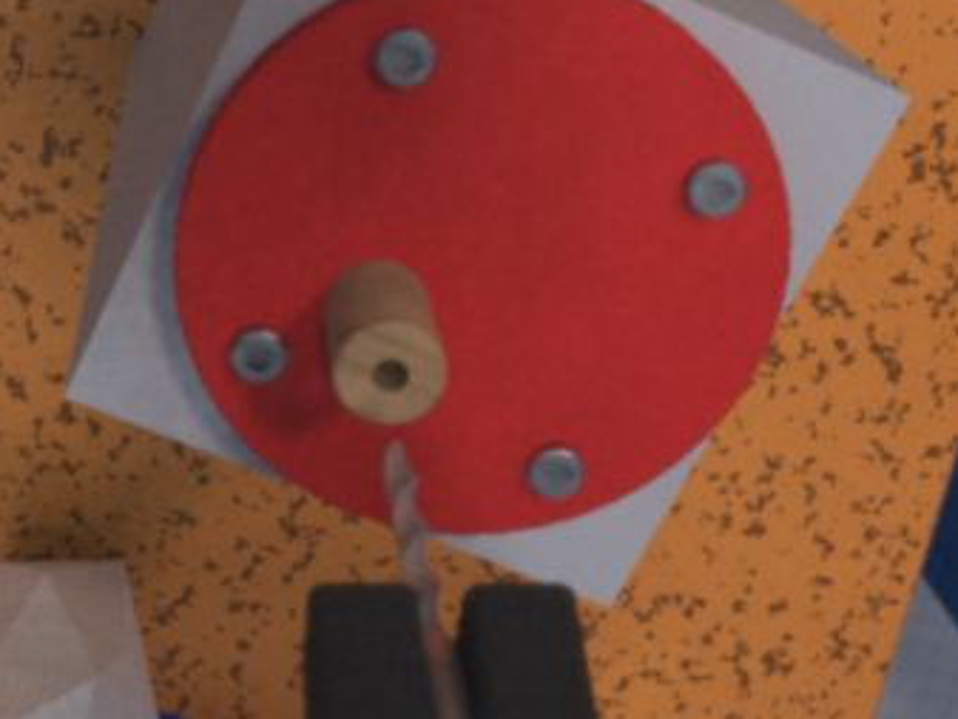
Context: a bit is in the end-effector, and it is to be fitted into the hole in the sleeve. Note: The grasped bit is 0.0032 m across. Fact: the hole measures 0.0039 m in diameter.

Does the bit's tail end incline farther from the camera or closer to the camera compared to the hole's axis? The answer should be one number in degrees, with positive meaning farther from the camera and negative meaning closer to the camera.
-2.6
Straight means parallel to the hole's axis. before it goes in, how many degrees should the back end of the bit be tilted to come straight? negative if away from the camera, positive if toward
-2.6°
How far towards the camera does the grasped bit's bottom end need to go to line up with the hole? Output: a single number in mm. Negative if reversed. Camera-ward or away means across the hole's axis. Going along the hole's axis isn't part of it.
-2
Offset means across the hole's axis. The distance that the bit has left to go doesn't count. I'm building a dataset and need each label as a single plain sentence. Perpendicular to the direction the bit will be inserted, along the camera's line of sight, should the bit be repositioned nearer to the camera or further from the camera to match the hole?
It should be repositioned further from the camera.
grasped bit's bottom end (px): [396, 455]
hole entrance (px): [390, 375]
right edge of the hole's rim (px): [408, 372]
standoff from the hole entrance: 17 mm
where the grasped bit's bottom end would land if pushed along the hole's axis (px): [378, 362]
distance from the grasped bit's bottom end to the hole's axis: 2 mm
